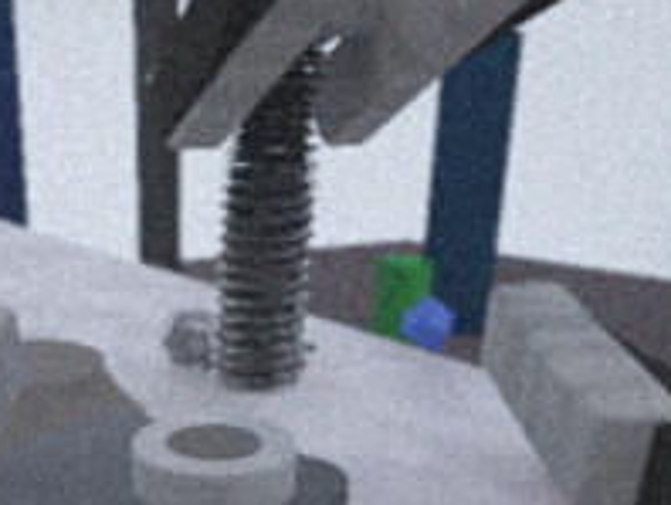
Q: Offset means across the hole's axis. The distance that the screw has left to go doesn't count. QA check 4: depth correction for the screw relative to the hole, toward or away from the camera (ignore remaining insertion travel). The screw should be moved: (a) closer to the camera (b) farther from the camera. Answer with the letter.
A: a

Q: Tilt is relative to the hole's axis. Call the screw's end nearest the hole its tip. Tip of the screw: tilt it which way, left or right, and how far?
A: 3° to the right

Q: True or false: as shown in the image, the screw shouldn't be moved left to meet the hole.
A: False
